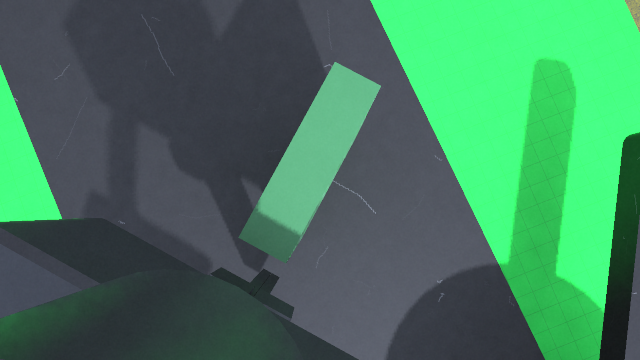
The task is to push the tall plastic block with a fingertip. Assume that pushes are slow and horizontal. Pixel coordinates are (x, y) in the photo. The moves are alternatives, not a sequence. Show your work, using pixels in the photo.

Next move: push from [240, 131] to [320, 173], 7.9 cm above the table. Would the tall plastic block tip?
Center of mass: [313, 174]
The push is 7.9 cm up, and the edge of the base is 0.9 cm past the center of mass.
Tipping takes table friction over about 0.1, and most tables have more.
Answer: Yes.

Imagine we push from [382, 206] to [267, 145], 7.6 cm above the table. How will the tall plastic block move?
Center of mass: [313, 174]
The push is 7.6 cm up, and the edge of the base is 0.9 cm past the center of mass.
Tipping takes table friction over about 0.1, and most tables have more.
Answer: It starts to tip over.
